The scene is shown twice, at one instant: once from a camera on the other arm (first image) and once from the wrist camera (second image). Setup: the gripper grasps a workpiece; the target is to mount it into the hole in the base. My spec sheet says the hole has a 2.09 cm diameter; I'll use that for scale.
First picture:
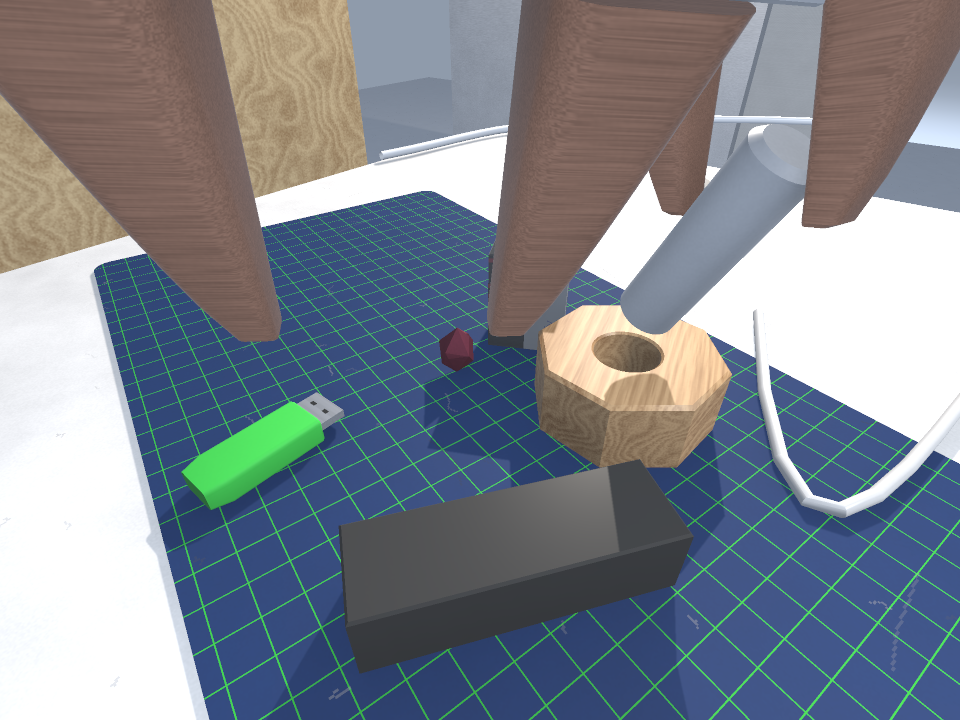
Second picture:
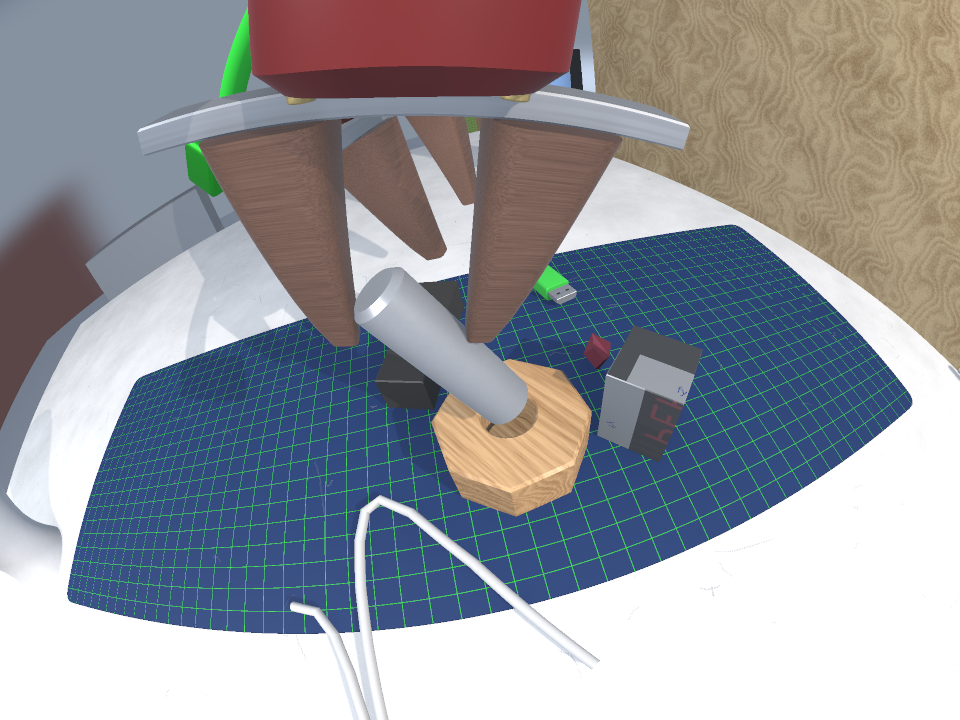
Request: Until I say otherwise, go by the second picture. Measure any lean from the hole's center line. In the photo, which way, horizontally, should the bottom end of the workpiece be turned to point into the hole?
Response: Left
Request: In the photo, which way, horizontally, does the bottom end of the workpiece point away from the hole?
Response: Right
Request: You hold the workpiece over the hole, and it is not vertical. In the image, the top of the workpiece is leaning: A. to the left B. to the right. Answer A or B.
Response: A
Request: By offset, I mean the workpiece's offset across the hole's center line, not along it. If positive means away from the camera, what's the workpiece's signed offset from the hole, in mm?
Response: -4.7 mm
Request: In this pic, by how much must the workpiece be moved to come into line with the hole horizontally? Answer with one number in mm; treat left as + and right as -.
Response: +0.7 mm
